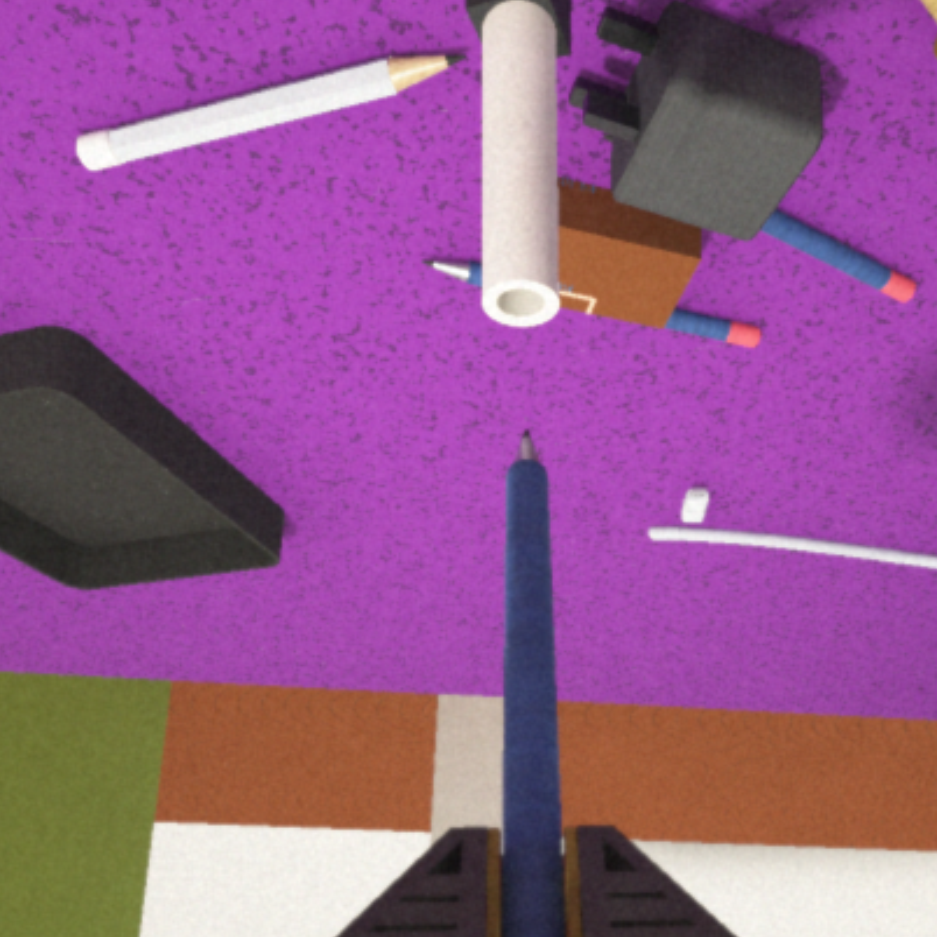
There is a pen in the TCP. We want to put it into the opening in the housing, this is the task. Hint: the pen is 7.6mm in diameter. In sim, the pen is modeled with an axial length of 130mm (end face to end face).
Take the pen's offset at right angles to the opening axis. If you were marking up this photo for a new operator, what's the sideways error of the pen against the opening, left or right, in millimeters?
Right, 1 mm
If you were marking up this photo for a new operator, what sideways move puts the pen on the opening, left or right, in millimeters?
Left, 1 mm
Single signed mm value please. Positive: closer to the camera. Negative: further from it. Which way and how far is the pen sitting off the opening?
3
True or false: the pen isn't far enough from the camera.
True
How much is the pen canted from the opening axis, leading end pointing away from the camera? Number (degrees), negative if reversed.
+34
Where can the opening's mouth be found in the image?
(520, 304)
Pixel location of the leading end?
(526, 430)
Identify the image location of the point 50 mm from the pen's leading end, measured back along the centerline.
(528, 593)
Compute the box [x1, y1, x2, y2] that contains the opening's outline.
[496, 289, 545, 318]
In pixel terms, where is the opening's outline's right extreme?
(545, 304)
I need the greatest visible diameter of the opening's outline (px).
50 px
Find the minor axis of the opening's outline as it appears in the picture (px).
29 px
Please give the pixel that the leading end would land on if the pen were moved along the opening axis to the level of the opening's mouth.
(525, 294)
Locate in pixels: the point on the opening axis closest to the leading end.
(521, 438)
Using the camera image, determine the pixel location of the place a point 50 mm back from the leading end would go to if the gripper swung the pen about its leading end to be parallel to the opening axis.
(528, 686)
